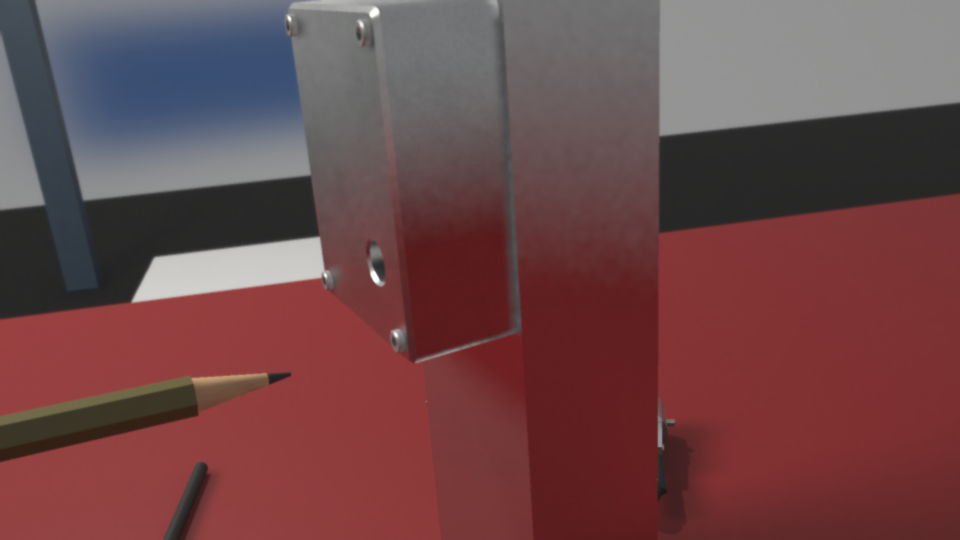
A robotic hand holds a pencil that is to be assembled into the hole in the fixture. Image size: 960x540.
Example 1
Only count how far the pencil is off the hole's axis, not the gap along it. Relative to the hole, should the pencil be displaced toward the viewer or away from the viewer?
Toward the viewer

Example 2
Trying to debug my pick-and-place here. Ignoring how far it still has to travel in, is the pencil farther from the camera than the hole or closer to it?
Farther

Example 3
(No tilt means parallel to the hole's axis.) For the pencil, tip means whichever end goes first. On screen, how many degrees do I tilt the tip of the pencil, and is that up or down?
3.4°, up

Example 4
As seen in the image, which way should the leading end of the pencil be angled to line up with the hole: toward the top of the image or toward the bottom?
top

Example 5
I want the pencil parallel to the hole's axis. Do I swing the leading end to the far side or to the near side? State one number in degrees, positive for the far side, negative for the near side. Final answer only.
0.5
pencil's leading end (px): [290, 374]
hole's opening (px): [375, 262]
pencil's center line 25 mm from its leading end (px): [189, 396]
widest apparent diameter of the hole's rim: 43 px
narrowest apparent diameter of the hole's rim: 14 px
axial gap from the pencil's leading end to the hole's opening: 22.8 mm
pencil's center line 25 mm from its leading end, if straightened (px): [191, 402]
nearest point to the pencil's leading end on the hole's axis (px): [285, 283]
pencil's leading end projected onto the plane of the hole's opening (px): [373, 350]
